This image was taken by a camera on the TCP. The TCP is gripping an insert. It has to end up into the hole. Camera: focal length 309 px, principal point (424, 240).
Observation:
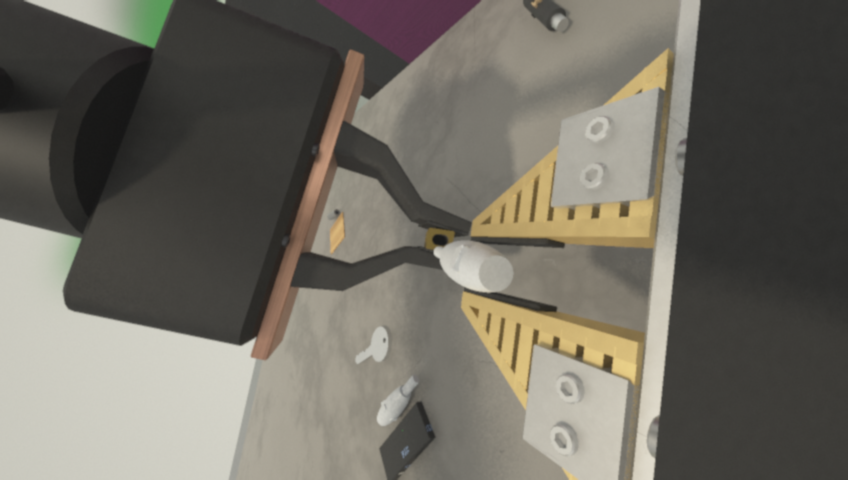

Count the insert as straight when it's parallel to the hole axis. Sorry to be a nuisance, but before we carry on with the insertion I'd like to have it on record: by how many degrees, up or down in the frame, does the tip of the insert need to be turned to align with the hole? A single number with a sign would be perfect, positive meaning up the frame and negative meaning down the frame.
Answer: -6°
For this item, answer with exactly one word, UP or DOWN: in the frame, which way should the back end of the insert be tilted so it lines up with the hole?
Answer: UP
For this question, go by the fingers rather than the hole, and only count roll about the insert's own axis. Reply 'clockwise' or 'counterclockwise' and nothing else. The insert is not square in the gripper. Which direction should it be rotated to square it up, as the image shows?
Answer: counterclockwise
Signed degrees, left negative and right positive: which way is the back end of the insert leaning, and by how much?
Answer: +10°
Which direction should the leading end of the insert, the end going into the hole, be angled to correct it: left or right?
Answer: right
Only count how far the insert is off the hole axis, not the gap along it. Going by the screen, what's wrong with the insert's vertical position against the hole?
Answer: It's low
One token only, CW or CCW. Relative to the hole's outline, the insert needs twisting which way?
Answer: CCW
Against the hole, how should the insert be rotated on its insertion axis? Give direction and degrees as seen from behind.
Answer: Anticlockwise 16°
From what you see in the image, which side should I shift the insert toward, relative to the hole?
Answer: The right
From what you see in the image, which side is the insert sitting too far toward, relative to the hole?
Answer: The left
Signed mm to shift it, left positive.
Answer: -0.8 mm
